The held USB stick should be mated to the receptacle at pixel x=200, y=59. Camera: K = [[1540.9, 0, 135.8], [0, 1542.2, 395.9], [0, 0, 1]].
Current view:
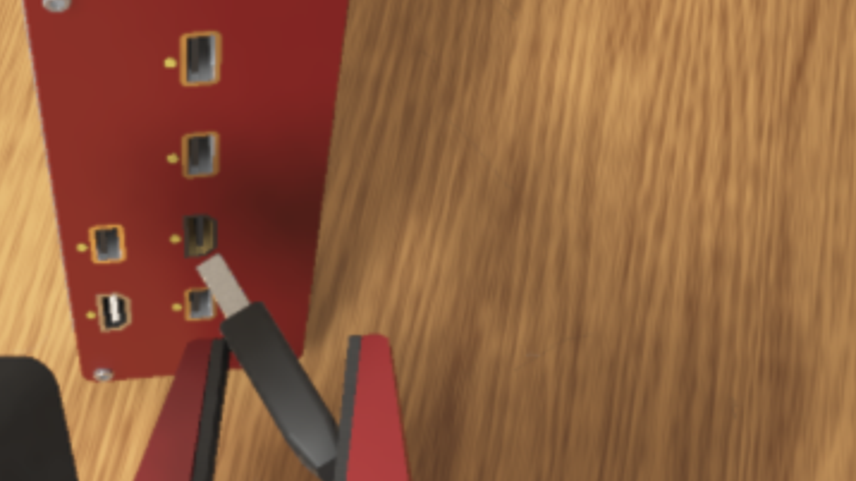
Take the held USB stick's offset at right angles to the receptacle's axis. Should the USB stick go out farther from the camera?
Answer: No

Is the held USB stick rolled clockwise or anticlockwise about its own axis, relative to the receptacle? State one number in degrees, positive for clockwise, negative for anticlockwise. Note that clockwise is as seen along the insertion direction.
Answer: -16

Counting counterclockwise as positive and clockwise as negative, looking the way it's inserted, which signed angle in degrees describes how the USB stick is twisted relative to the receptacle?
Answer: 16°

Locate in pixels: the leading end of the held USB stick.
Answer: (215, 273)

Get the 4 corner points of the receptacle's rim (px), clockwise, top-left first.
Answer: (186, 37), (214, 34), (214, 80), (186, 82)

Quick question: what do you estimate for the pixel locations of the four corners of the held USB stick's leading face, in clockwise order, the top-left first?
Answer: (195, 266), (218, 252), (235, 279), (213, 293)

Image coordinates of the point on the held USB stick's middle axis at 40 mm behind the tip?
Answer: (330, 463)

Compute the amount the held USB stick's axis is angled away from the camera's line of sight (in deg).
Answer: 63°

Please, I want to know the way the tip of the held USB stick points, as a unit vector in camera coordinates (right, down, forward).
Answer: [-0.44, -0.80, 0.42]

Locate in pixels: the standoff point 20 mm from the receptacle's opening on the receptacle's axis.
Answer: (212, 154)

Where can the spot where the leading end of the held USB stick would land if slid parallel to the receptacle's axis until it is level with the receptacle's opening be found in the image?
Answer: (194, 105)

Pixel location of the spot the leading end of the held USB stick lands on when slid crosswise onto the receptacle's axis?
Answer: (222, 232)
